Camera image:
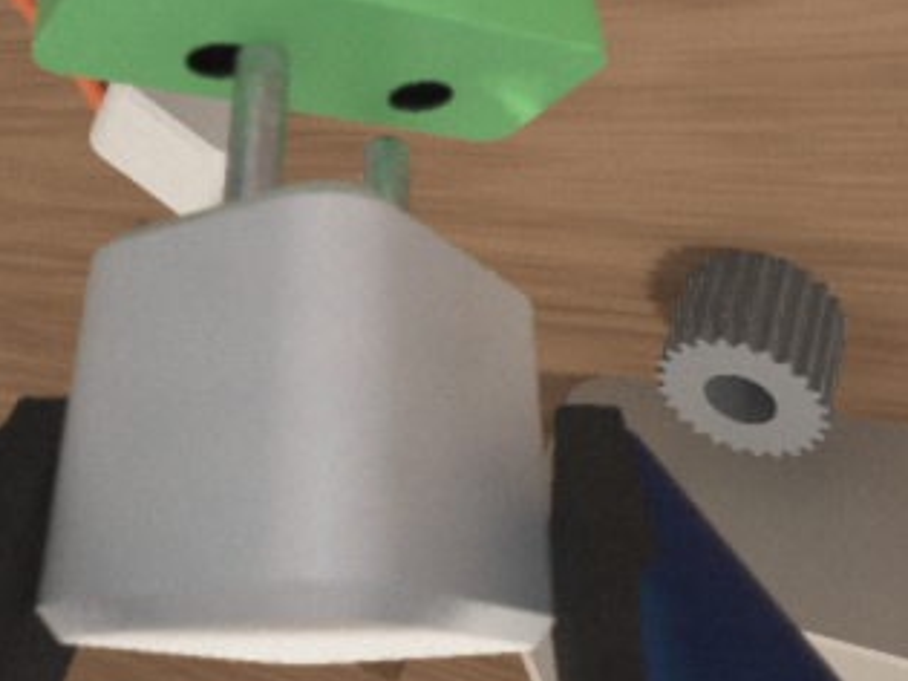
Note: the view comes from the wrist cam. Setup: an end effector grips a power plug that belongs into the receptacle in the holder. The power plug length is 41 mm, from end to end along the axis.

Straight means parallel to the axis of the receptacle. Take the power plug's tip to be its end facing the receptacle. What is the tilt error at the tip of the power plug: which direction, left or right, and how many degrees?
Right, 5°
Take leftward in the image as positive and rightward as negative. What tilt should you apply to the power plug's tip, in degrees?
5°
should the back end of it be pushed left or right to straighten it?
right
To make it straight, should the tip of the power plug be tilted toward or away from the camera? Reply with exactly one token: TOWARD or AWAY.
TOWARD
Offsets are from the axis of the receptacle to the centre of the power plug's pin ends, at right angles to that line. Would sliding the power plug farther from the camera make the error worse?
Yes
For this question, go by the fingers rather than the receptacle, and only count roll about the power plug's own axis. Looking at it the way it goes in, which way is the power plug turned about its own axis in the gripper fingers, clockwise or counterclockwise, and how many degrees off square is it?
30° counterclockwise
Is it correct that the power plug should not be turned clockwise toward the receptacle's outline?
Yes
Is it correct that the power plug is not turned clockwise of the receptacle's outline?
No
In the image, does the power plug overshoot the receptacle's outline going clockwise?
Yes.
